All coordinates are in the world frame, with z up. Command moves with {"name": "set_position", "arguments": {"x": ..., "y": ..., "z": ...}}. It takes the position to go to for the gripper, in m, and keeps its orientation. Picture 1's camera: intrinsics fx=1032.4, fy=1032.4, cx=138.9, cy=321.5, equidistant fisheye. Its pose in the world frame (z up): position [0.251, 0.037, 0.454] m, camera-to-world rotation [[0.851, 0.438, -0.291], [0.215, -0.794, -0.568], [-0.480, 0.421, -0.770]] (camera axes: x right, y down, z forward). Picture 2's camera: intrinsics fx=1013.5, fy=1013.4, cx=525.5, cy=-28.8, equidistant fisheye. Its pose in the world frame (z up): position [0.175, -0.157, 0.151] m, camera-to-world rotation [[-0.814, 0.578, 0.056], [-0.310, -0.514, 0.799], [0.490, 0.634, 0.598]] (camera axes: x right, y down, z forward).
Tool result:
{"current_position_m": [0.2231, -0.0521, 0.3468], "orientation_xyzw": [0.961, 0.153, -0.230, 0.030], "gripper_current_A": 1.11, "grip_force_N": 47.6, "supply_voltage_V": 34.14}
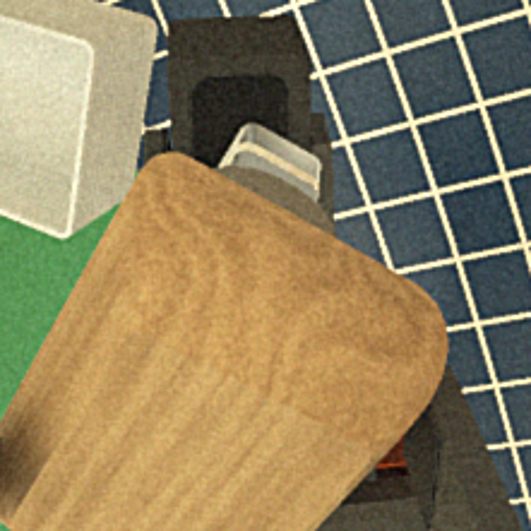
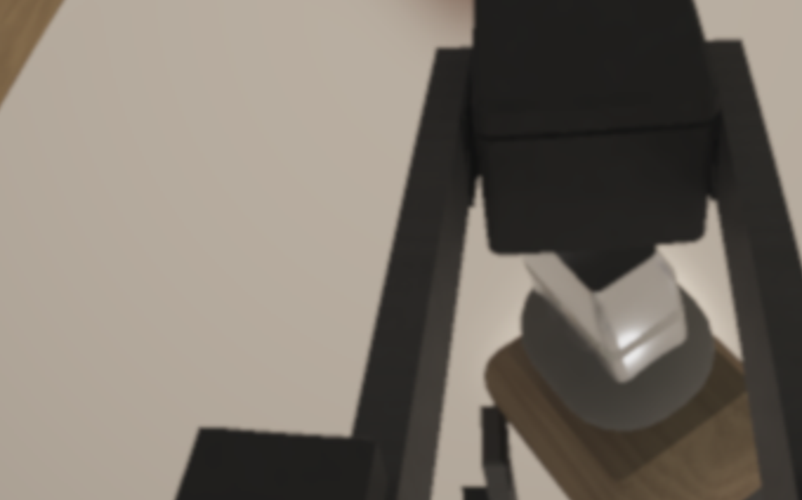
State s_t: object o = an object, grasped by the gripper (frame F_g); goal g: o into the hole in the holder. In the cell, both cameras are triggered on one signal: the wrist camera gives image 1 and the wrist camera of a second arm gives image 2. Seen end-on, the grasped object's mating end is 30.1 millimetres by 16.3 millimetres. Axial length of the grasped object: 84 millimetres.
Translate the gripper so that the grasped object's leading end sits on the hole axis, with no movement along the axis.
{"name": "set_position", "arguments": {"x": 0.2238, "y": -0.0554, "z": 0.3464}}
